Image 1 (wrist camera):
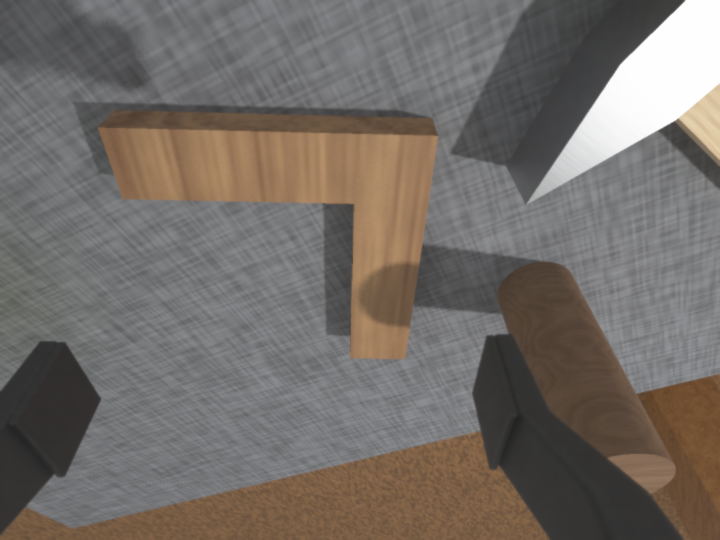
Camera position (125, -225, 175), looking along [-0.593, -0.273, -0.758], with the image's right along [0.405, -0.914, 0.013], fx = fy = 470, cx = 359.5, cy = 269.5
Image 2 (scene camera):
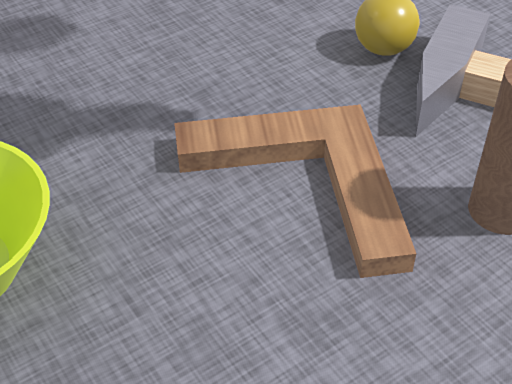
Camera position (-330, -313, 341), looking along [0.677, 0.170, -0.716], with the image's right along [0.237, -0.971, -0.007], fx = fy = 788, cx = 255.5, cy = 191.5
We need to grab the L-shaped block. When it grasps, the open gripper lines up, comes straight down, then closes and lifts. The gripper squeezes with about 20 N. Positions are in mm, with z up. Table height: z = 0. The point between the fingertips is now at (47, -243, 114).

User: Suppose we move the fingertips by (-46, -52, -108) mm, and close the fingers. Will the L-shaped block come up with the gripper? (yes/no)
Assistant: yes
